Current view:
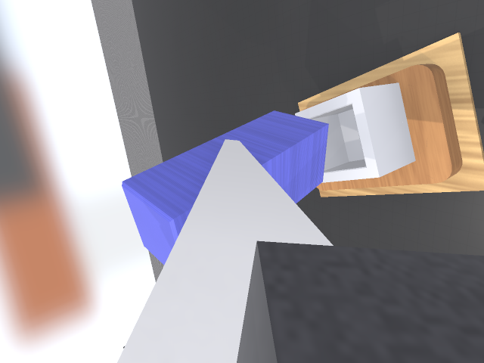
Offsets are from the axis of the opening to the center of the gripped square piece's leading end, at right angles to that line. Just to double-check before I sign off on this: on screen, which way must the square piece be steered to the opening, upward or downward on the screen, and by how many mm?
Downward, 3.7 mm
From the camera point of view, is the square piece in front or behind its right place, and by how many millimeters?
Behind, 6.3 mm
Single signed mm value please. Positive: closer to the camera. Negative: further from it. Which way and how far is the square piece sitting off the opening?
-6.3
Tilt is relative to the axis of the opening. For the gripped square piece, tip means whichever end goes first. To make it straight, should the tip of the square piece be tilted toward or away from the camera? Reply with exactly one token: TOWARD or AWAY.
TOWARD
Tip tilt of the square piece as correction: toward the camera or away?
As correction, the tip should be tilted 3.9° toward the camera.
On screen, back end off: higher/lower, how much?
Lower, 11.6°
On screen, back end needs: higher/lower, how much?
Higher, 11.6°
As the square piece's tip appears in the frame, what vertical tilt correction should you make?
Tip tilted down
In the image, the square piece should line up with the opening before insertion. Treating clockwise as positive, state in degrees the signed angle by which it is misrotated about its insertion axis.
+28.8°
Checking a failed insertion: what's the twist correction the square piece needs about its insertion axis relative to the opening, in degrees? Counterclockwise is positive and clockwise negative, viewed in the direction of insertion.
28.8°
